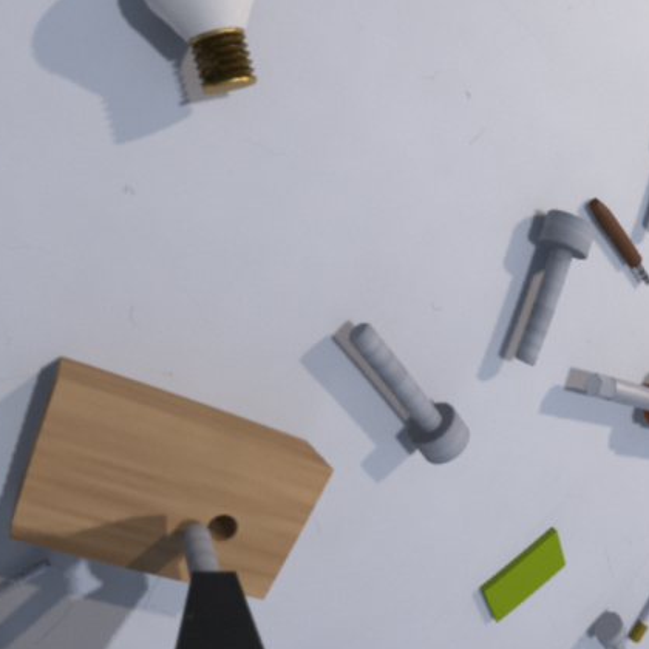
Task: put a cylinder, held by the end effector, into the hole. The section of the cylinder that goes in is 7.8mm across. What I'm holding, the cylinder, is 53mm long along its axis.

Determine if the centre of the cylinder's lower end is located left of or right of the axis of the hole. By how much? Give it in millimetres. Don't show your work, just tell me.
Left, 7.4 mm
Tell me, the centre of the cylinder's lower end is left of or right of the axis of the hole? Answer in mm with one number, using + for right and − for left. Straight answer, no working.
-7.4
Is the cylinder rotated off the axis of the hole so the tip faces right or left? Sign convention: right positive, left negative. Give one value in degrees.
5
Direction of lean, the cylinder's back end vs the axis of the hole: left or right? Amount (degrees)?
Left, 5°
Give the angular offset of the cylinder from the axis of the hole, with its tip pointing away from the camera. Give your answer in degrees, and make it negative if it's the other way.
-8
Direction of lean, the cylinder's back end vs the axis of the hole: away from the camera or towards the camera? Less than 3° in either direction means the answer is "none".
Away
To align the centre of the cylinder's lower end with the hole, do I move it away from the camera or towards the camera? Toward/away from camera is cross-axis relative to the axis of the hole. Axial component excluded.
Away
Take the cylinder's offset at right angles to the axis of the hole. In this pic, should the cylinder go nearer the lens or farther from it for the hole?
Farther
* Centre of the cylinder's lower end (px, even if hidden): (195, 533)
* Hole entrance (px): (222, 529)
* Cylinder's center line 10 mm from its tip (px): (201, 558)
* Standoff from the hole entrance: 3.0 mm
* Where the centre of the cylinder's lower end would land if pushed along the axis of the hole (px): (192, 528)
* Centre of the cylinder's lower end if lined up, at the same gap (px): (224, 534)
